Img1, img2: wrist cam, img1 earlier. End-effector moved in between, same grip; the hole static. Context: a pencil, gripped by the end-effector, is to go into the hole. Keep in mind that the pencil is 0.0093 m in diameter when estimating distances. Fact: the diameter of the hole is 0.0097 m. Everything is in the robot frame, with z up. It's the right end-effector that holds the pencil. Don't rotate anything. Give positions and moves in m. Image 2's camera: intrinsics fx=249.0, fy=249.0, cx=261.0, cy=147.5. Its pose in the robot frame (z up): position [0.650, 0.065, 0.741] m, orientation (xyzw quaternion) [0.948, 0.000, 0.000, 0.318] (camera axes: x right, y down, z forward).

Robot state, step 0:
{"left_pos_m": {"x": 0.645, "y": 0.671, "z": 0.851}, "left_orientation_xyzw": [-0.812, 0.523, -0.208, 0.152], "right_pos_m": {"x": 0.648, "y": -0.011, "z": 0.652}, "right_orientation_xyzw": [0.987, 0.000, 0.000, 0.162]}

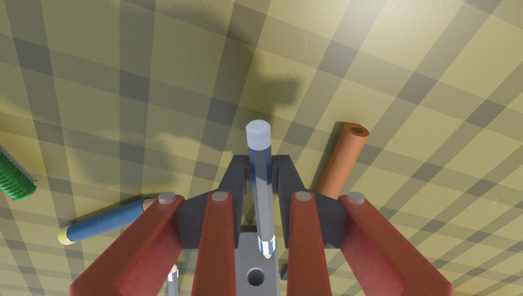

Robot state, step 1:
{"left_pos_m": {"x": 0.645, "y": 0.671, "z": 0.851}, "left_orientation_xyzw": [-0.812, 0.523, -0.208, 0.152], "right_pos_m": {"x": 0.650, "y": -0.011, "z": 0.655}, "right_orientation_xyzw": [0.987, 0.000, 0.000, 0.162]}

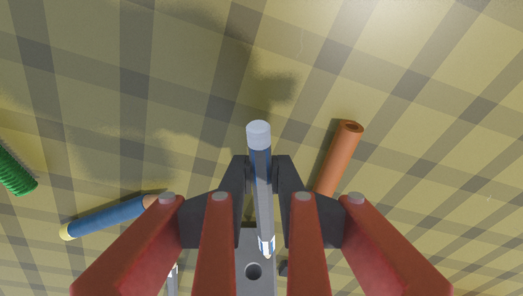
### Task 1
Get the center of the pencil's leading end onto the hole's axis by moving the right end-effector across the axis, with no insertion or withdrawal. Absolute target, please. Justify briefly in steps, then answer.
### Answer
Now at {"x": 0.650, "y": -0.011, "z": 0.655}
Move by {"x": -0.009, "y": 0.000, "z": 0.007}
x: 0.650 - 0.009 = 0.641
y: -0.011 + 0.000 = -0.011
z: 0.655 + 0.007 = 0.662
Answer: {"x": 0.641, "y": -0.011, "z": 0.662}
